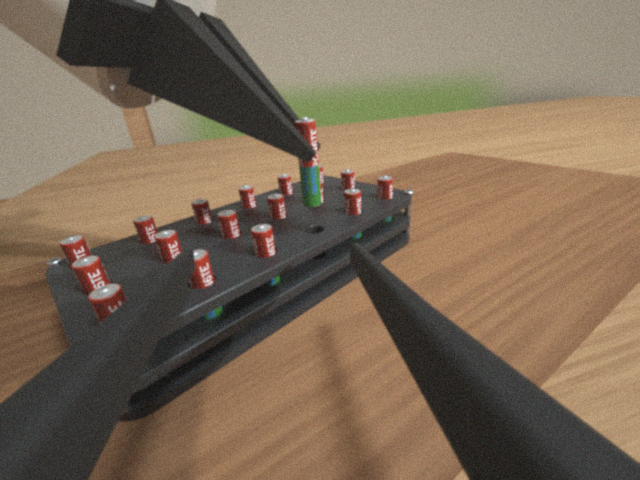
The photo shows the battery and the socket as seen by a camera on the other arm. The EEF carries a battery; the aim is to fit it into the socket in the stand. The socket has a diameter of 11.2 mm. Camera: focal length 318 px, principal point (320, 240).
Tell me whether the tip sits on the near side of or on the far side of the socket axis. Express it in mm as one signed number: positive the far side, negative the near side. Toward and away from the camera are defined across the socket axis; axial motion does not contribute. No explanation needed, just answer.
0
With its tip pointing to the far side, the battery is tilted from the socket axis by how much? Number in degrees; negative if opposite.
+0.4
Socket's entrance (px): (314, 229)
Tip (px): (312, 204)
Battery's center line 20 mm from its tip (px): (309, 168)
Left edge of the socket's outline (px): (304, 230)
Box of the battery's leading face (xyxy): [303, 200, 321, 207]
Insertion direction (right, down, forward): [0.07, 0.89, 0.44]
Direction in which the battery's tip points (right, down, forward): [0.07, 0.89, 0.45]
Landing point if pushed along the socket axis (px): (314, 229)
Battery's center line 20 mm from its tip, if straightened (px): (309, 168)
